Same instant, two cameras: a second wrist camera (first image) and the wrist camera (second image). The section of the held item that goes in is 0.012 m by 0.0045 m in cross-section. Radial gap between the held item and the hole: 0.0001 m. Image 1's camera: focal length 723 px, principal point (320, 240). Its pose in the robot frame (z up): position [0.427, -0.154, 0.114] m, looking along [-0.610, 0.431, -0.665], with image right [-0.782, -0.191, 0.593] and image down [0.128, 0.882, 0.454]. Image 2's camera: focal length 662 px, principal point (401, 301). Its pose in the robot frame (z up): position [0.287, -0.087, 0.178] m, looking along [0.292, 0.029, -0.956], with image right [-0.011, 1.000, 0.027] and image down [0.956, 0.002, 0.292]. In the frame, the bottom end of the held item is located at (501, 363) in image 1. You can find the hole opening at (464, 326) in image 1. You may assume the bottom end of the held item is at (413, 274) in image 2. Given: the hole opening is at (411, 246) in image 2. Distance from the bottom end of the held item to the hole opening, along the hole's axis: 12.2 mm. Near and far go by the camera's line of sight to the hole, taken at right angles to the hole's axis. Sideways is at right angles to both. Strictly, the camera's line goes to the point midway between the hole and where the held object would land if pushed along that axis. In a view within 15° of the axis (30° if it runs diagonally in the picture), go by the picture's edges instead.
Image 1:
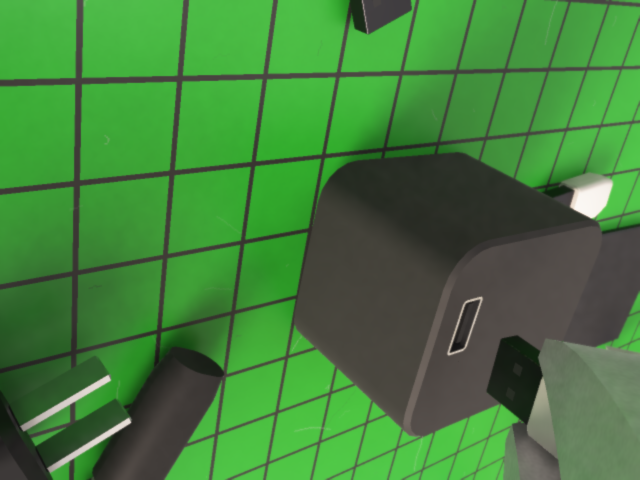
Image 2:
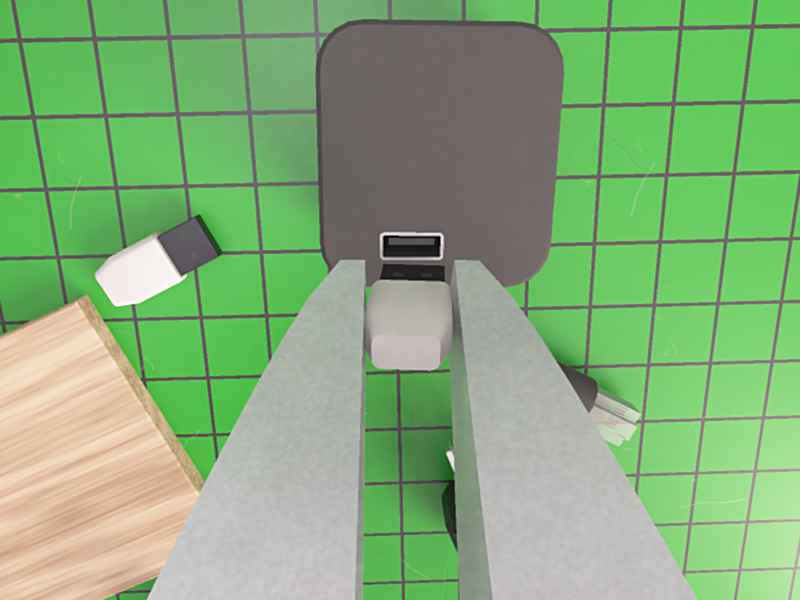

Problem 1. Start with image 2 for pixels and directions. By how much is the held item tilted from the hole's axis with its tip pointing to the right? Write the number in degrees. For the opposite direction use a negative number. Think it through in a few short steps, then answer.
Tip at (413, 274)
30 mm back along its center line: (406, 347)
If it were straight, that would be at (422, 325)
The difference has a component of 15.9 px to the left
At about 6.58 px/mm, that's 15.9 / 6.58 = 2.4 mm
Its back end leans asin(2.4 / 30) = 5° that way, so its tip points to the right
So: 5
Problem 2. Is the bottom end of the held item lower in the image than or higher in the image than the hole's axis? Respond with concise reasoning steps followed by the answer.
Tip at (413, 274), hole at (411, 246)
Gap along the axis ≈ 12.2 mm
Pushed straight in, it lands at (411, 260)
Its miss has a component of 13.8 px toward the bottom of the picture
Scale that way ≈ 4.63 px/mm
Offset = 13.8 / 4.63 = 3.0 mm
So: lower
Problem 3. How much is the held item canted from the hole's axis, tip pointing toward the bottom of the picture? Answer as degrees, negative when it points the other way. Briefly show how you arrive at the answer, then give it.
Tip at (413, 274)
30 mm back along its center line: (406, 347)
If it were straight, that would be at (422, 325)
The difference has a component of 22.7 px toward the bottom of the picture
At about 6.19 px/mm, that's 22.7 / 6.19 = 3.7 mm
Its back end leans asin(3.7 / 30) = 7° that way, so its tip points toward the top of the picture
So: -7
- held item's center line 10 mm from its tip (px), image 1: (540, 392)
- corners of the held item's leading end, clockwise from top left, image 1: (500, 337), (517, 334), (501, 387), (485, 392)
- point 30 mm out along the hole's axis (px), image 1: (588, 417)
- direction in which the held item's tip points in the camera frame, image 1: [-0.51, -0.39, 0.77]
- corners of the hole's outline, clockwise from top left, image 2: (382, 235), (441, 235), (440, 257), (382, 257)
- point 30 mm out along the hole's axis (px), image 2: (419, 284)
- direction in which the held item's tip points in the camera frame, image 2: [0.05, -0.41, 0.91]
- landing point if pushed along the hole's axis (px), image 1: (455, 328)
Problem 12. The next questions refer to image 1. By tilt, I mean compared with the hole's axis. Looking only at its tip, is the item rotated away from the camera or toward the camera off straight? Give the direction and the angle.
Away from the camera, 8°
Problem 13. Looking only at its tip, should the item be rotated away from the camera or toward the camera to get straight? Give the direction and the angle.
Toward the camera, 8°
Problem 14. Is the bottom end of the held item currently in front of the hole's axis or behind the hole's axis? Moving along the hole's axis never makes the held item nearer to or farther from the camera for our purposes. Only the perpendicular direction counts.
in front
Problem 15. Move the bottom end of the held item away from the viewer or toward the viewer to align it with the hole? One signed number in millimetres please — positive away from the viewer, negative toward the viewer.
2.5
